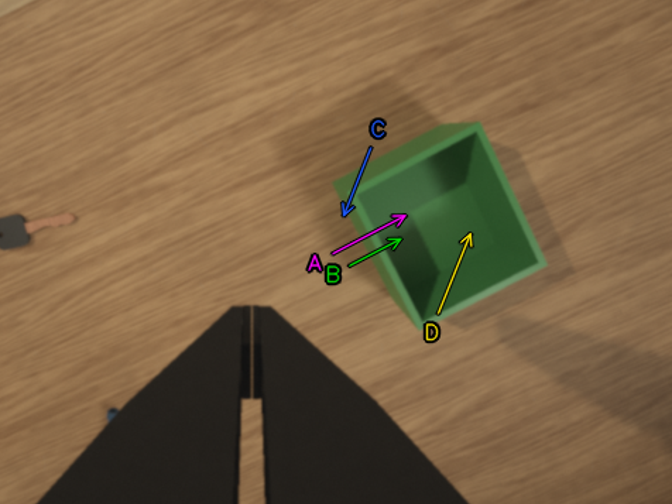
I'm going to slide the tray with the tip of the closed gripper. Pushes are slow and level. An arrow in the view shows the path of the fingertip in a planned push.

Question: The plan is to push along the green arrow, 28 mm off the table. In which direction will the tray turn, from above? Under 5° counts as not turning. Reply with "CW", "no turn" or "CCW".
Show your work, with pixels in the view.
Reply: The push goes from (349, 265) to (400, 239).
In the view, it goes mostly right.
The center of mass is at (428, 219). Projected to the push's height, it's at (433, 221).
The push's line passes through the center of mass.
Pushing right, through the center of mass, slides it with almost no turn.
Answer: no turn
